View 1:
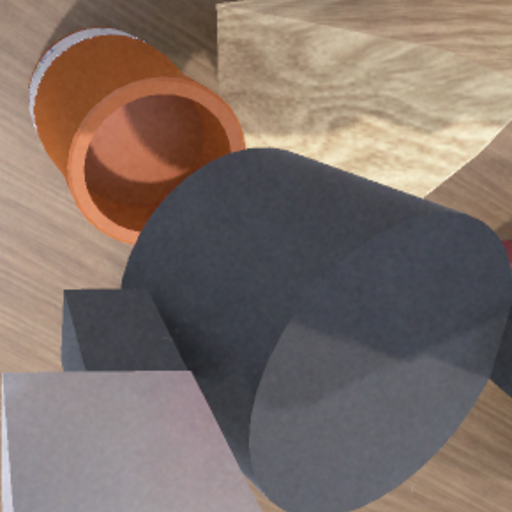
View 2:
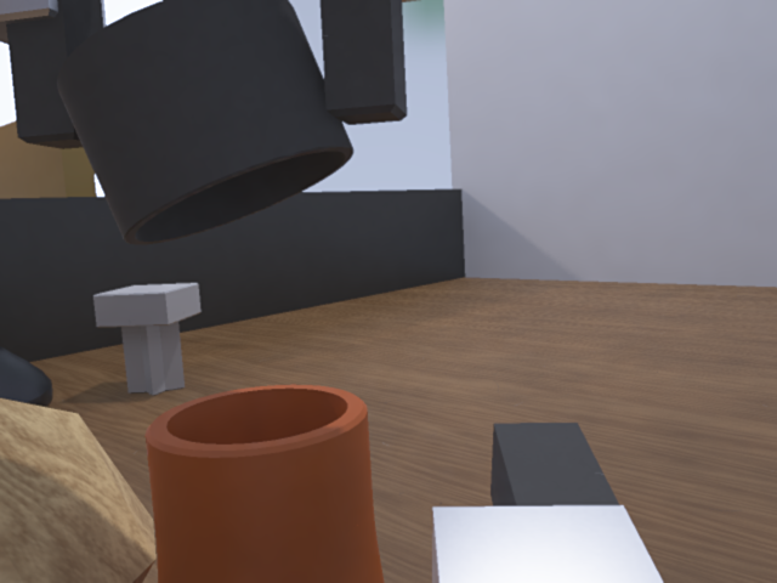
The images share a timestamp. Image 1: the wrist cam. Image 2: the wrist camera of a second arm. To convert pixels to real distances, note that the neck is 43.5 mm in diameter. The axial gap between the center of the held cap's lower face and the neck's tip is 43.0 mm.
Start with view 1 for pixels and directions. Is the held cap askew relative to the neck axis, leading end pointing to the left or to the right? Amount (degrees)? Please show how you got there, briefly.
Leading end at (232, 274)
30 mm back along its center line: (383, 370)
If it were straight, that would be at (317, 378)
The difference has a component of 74.1 px to the right
At about 7.12 px/mm, that's 74.1 / 7.12 = 10.4 mm
Its rear end leans asin(10.4 / 30) = 20° that way, so its leading end points to the left
So: 20 deg left
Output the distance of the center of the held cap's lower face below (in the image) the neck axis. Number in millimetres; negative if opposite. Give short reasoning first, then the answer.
Leading end at (232, 274), neck at (157, 165)
Gap along the axis ≈ 43.0 mm
Pushed straight on, it lands at (164, 191)
Its miss has a component of 25.2 px toward the bottom of the picture
Scale that way ≈ 3.86 px/mm
Offset = 25.2 / 3.86 = 6.5 mm
So: 6.5
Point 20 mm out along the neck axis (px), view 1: (183, 195)
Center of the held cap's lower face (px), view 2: (244, 198)
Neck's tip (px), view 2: (259, 412)
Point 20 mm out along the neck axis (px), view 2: (251, 314)
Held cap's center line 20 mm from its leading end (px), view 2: (204, 107)
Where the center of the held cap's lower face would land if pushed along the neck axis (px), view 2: (261, 402)
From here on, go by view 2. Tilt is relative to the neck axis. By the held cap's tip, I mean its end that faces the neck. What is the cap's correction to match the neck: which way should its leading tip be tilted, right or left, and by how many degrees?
Left, 18 degrees
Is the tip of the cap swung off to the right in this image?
Yes.
